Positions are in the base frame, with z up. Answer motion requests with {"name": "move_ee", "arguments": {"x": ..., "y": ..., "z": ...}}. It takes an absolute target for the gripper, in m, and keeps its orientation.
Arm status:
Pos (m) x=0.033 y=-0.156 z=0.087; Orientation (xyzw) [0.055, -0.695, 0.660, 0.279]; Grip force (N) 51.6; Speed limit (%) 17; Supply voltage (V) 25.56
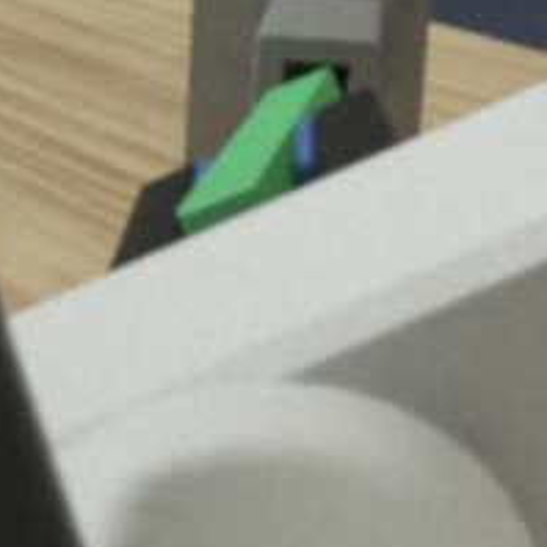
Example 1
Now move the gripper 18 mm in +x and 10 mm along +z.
{"name": "move_ee", "arguments": {"x": 0.051, "y": -0.156, "z": 0.097}}
